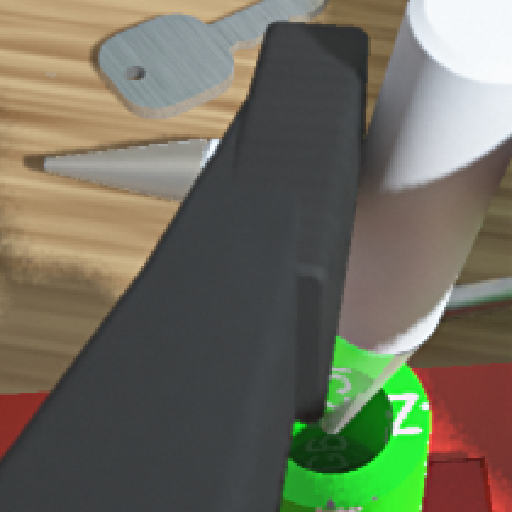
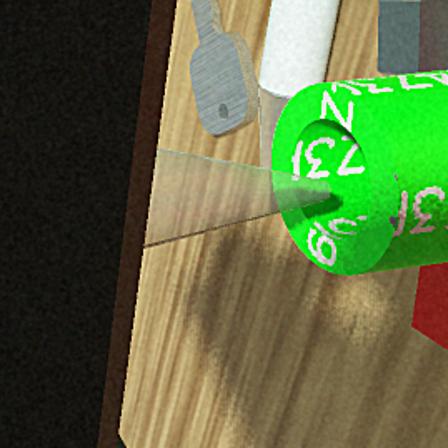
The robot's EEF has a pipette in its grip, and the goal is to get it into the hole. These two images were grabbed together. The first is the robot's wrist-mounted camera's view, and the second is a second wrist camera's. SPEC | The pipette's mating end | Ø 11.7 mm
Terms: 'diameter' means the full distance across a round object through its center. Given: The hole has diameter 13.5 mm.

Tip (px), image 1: (331, 423)
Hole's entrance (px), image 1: (333, 418)
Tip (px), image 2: (322, 190)
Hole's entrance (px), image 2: (329, 179)
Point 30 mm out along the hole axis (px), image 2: (75, 209)
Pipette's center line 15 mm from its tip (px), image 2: (209, 194)
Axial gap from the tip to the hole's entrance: 0.22 cm
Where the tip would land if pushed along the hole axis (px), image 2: (340, 188)
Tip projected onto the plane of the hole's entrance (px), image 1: (330, 434)
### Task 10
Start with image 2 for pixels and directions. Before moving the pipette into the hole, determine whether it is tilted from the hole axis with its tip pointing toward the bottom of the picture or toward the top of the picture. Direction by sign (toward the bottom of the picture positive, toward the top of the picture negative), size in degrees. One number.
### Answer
4.1
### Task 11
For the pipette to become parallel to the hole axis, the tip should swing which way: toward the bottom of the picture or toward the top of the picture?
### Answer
Up
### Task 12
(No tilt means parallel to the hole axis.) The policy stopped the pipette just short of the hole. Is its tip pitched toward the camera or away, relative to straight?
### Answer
Its tip is pitched away from the camera.
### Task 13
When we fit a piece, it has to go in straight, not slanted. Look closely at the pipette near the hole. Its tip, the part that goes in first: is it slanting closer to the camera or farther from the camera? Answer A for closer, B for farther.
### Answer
B
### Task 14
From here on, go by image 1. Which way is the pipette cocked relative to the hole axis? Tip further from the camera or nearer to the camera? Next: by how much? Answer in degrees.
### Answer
7.0° further
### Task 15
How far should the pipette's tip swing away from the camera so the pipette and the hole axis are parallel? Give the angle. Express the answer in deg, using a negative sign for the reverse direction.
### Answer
-7.0
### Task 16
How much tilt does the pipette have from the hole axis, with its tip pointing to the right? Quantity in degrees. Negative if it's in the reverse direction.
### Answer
-8.7
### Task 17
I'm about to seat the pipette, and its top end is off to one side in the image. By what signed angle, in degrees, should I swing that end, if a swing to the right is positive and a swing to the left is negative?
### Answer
-8.7°
